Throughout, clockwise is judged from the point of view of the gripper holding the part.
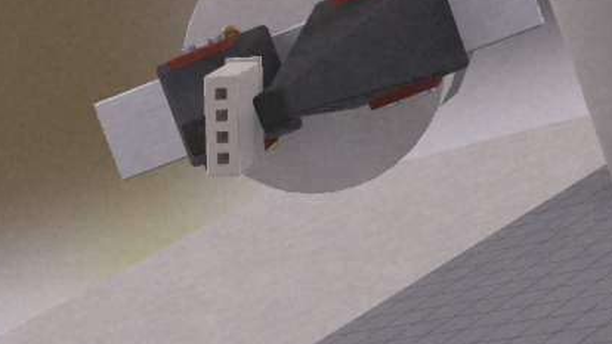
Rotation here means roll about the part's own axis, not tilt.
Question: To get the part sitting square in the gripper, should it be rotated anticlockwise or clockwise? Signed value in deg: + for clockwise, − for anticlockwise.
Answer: +19
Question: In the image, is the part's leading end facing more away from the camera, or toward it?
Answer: Toward
